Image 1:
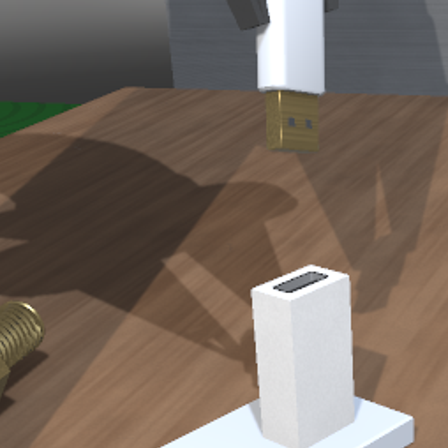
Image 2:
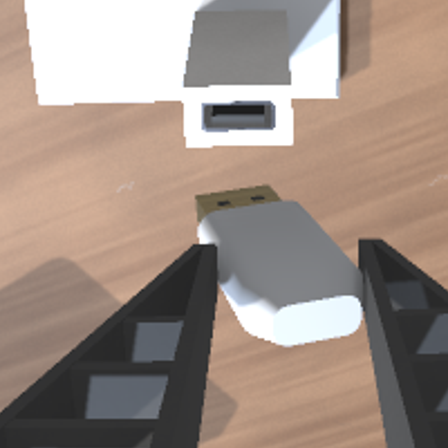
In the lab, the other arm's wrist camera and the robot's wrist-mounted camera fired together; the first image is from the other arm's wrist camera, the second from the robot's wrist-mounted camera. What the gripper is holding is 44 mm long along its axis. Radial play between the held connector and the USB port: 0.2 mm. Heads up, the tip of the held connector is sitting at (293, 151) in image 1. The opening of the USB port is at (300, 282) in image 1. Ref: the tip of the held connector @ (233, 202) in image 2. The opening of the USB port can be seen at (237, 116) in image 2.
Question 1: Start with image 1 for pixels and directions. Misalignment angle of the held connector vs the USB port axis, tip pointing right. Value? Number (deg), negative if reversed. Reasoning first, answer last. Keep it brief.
Tip at (293, 151)
30 mm back along its center line: (290, 5)
If it were straight, that would be at (284, 3)
The difference has a component of 5.4 px right
At about 4.83 px/mm, that's 5.4 / 4.83 = 1.1 mm
Its back end leans asin(1.1 / 30) = 2° that way, so its tip points left
=> -2
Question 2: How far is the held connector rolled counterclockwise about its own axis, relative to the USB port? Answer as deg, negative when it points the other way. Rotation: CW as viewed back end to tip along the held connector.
1
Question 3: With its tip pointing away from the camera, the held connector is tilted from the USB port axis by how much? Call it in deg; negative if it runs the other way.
-19
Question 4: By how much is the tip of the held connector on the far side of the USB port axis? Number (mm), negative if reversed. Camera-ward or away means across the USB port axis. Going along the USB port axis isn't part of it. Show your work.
Image 1: tip at (293, 151), USB port at (300, 282)
Image 2: tip at (233, 202), USB port at (237, 116)
Let g be the gap along the axis, d the offset away from image 1's camera, and s the offset to the right in image 1
s ≈ 0.0 mm
In image 1 it looks 28.0 mm out along the axis: 0.94 g + 0.35 d = 28.0
In image 2 it looks 13.6 mm out along the axis: 0.45 g - 0.67 d + 0.58 s = 13.6
Solving: g = 29.9 mm, d = -0.2 mm
=> -0.2
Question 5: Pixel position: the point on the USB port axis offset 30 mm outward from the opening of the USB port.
(293, 150)
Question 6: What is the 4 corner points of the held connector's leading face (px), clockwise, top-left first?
(266, 150), (281, 148), (319, 152), (304, 153)
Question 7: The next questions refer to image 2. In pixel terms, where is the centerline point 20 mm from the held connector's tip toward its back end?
(266, 248)
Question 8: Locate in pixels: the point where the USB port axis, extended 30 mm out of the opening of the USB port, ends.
(233, 203)
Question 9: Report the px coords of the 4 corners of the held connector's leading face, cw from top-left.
(194, 195), (269, 183), (271, 210), (197, 221)
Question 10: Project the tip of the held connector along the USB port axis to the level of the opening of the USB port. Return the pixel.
(237, 116)
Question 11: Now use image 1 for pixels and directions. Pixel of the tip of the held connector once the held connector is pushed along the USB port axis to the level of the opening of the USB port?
(300, 282)
